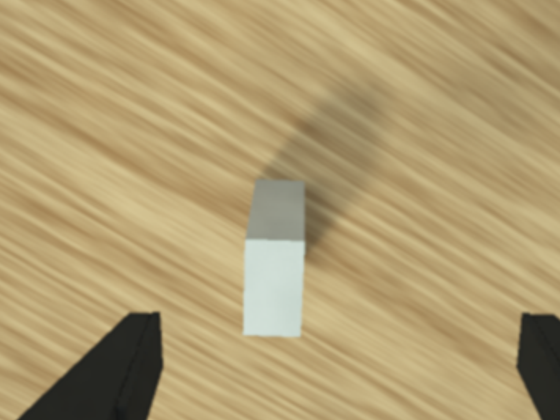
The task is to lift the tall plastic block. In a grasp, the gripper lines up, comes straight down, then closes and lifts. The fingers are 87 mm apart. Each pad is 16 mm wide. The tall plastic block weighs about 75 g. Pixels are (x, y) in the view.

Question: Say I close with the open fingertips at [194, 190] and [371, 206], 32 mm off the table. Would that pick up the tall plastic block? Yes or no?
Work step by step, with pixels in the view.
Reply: Way in: clear.
The fingers overlap it by 34 mm from their tips.
Width at the pads: 25 mm
Once gripped, the pads press on it head-on.
Weight: about 75 g
Center of mass: [276, 251], 24 mm horizontally from the middle of where it's gripped
The pads can hold that.
Answer: Yes
